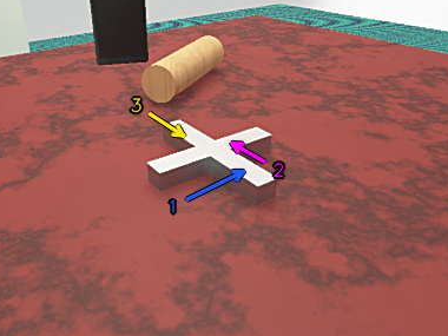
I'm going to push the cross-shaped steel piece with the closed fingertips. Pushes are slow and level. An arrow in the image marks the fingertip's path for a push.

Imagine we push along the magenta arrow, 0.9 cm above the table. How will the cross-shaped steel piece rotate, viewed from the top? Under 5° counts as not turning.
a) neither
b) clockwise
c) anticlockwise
c
